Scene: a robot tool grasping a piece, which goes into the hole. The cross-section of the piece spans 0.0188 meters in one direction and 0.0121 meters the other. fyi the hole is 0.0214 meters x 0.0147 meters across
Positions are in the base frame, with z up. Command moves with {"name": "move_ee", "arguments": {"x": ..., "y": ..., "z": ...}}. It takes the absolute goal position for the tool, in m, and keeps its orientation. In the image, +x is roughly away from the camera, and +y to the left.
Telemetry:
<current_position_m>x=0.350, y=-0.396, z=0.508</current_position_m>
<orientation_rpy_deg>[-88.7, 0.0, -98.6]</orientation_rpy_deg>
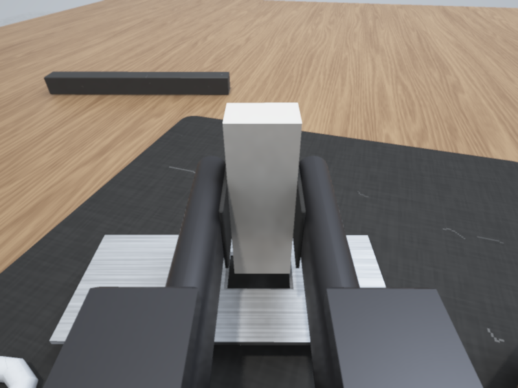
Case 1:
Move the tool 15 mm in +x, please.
{"name": "move_ee", "arguments": {"x": 0.365, "y": -0.396, "z": 0.508}}
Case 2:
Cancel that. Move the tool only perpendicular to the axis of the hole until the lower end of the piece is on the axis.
{"name": "move_ee", "arguments": {"x": 0.348, "y": -0.395, "z": 0.508}}
